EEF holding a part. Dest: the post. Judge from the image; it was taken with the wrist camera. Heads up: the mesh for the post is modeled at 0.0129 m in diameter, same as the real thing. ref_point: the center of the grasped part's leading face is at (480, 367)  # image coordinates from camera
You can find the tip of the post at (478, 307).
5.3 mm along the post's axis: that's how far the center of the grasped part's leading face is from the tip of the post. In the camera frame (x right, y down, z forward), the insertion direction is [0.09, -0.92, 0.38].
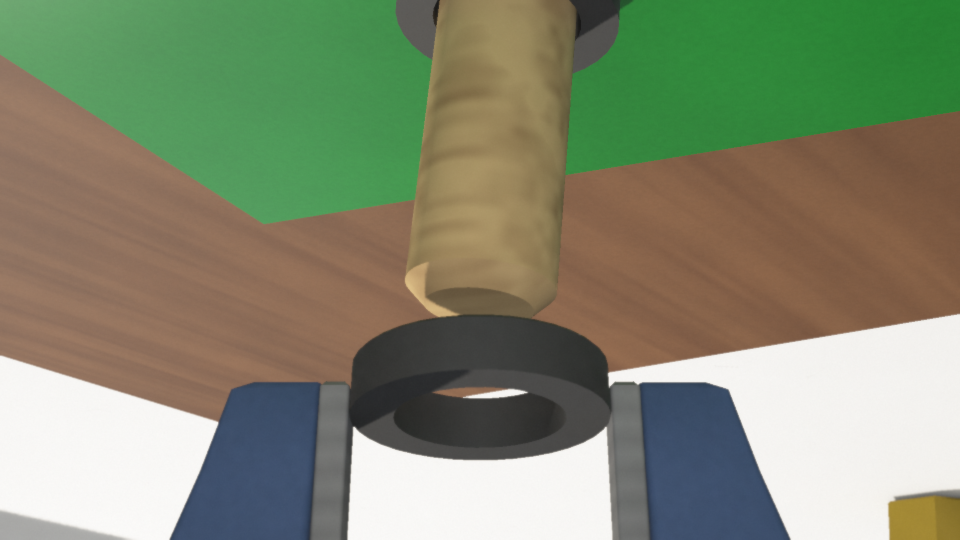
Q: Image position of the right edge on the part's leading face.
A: (606, 369)

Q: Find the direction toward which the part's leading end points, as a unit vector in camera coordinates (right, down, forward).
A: [0.00, -0.89, 0.46]

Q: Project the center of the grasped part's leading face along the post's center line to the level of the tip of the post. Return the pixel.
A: (485, 306)

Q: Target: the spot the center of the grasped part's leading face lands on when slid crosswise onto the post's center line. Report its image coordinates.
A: (472, 368)

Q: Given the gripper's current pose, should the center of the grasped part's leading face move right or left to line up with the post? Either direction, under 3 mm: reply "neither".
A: neither

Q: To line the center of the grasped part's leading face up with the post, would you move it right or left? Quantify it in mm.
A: 0.6 mm left

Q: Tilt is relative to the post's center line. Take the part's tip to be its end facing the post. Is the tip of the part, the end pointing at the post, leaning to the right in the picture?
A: No

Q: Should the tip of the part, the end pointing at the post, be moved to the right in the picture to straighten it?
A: Yes

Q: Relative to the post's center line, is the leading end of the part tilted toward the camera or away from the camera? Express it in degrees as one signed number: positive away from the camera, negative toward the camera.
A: 5

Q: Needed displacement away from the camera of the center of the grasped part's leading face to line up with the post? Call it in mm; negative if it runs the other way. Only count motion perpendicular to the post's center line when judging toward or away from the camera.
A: 0.4
